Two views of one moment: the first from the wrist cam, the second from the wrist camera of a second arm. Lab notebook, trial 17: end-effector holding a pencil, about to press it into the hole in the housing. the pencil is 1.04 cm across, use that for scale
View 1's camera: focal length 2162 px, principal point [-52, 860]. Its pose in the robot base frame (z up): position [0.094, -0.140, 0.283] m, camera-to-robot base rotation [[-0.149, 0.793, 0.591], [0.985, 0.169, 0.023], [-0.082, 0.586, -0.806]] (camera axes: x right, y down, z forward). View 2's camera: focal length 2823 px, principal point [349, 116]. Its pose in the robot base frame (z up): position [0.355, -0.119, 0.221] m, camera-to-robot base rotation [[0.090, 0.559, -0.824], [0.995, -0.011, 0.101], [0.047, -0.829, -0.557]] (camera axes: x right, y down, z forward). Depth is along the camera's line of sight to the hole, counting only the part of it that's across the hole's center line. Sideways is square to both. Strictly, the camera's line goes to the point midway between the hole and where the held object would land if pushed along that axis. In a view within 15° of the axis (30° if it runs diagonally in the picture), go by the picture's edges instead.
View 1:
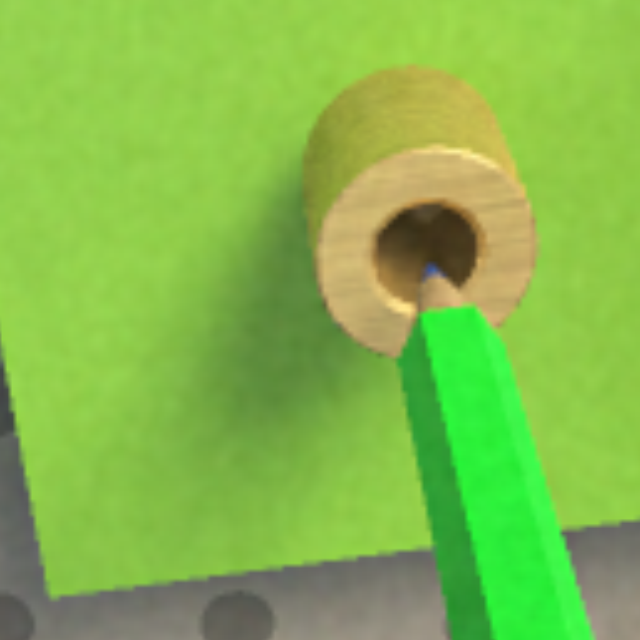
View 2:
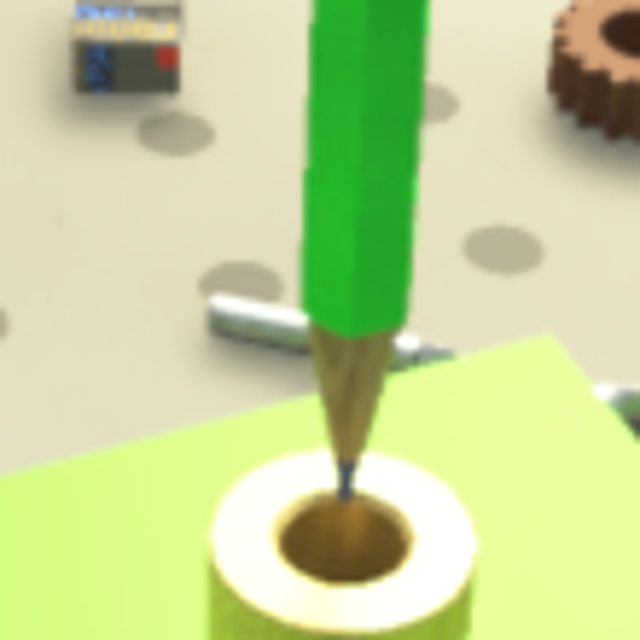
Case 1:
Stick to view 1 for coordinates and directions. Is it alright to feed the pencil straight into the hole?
Yes. It's lined up and straight, so slide it straight in.
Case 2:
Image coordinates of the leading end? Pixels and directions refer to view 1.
[429, 270]
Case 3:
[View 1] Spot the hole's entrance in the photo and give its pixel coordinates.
[425, 258]
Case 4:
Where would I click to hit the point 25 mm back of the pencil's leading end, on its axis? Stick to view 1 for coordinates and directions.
[453, 365]
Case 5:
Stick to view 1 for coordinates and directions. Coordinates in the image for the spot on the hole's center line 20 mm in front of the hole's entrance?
[445, 330]
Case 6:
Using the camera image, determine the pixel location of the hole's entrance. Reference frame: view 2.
[343, 536]
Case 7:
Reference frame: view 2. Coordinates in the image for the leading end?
[344, 498]
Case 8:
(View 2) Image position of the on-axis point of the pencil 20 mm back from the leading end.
[354, 316]
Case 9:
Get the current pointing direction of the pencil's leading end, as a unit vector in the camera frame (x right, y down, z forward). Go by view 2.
[-0.04, 0.83, 0.56]
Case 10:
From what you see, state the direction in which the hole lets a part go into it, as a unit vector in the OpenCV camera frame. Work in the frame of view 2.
[-0.05, 0.83, 0.56]
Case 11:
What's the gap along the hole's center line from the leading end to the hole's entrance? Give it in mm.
4 mm
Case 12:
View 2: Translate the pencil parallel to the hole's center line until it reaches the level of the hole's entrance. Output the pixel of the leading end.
[342, 535]
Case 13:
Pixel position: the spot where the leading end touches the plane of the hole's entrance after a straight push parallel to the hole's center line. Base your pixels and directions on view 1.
[426, 256]
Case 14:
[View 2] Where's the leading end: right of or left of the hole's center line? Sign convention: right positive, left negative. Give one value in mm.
0
